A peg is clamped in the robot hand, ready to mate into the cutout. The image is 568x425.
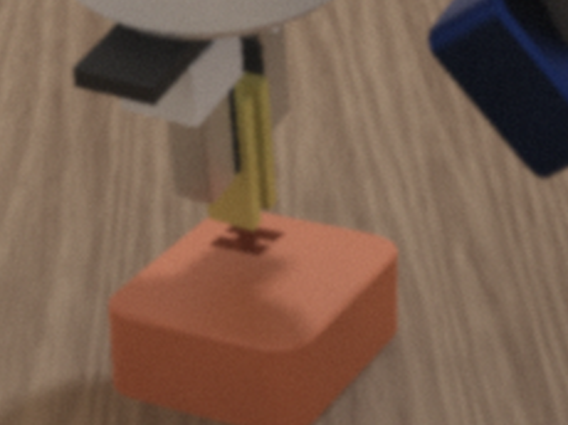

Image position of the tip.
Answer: (242, 210)
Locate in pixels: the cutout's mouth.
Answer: (246, 238)
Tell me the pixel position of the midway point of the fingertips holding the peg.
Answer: (233, 150)
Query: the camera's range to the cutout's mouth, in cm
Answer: 52.1 cm
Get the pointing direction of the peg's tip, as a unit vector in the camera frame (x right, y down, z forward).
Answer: [0.12, 0.78, 0.61]
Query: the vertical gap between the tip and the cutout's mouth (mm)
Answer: 10.4
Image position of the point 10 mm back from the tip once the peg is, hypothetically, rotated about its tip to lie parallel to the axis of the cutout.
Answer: (241, 175)
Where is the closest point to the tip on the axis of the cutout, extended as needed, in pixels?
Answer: (245, 203)
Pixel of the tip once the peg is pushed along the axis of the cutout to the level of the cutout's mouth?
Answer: (243, 245)
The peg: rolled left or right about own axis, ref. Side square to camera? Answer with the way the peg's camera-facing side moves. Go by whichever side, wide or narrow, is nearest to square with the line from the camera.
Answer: left
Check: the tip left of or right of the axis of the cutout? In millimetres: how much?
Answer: 0.9 mm left
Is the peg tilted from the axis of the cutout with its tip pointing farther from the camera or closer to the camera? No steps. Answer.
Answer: farther
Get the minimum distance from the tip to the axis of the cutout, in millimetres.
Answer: 4.1
